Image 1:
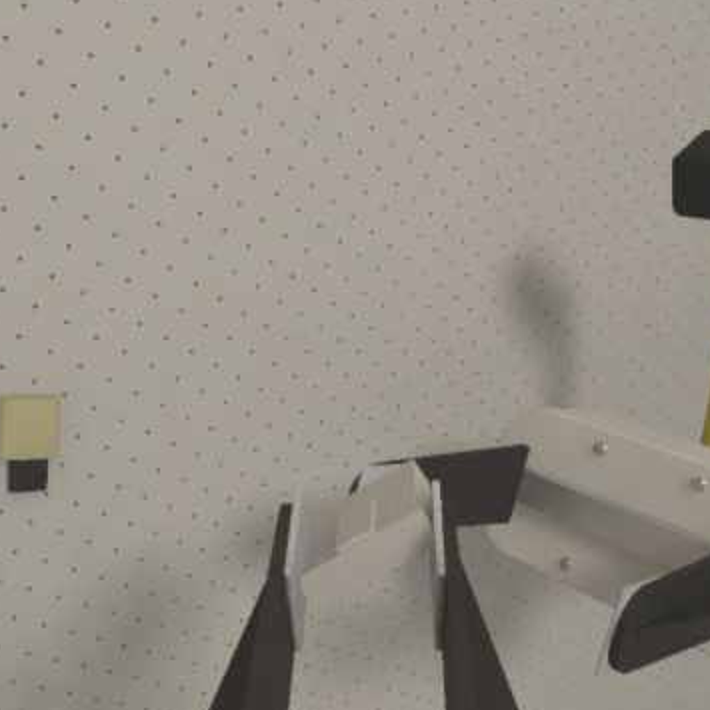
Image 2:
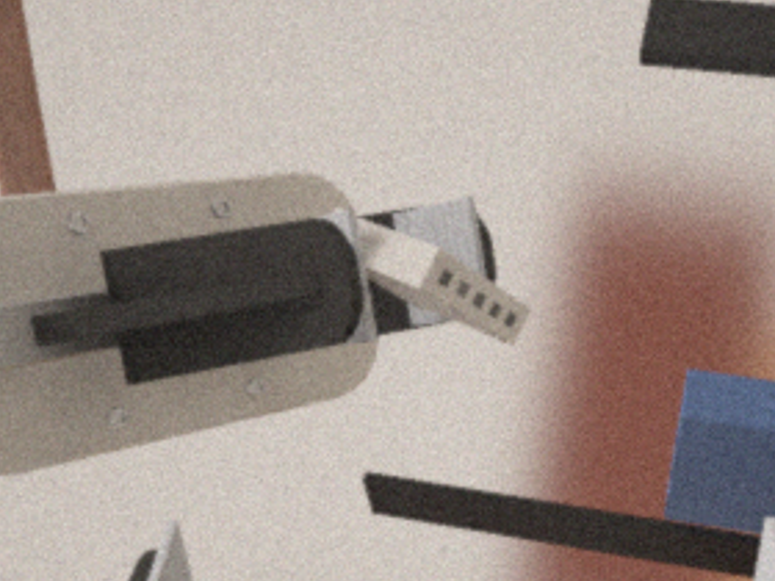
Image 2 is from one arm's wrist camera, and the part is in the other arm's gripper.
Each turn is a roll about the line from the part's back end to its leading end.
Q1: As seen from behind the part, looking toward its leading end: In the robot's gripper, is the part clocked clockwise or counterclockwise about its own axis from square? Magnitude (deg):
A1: Counterclockwise, 31.5°
